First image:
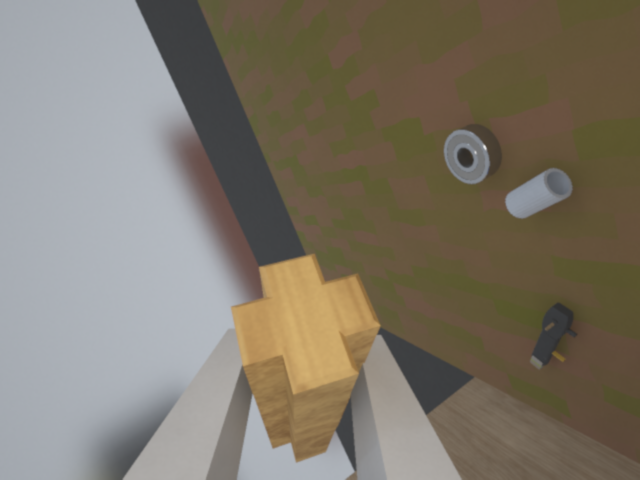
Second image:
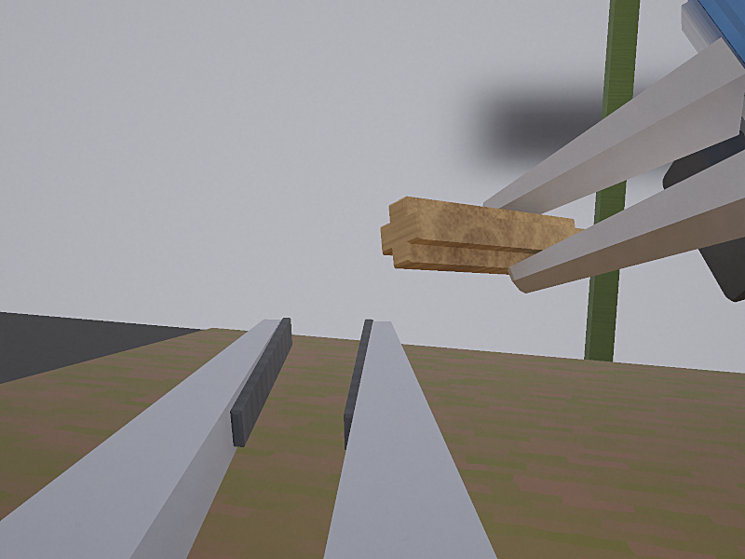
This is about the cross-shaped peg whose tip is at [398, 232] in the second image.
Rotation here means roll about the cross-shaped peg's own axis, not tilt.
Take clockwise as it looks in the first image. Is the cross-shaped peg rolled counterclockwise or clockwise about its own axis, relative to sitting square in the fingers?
Counterclockwise
